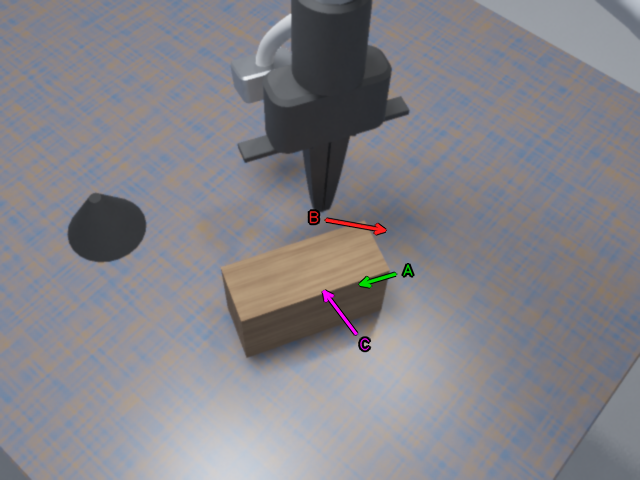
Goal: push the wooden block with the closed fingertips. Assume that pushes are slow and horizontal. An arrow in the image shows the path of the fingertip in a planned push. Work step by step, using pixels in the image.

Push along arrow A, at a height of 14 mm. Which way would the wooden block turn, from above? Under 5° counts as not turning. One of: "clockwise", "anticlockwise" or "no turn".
Center of mass: (305, 289)
Path: (394, 274) to (361, 284)
The line of the push goes through the center of mass.
That leaves almost no lever to turn it.
Answer: no turn
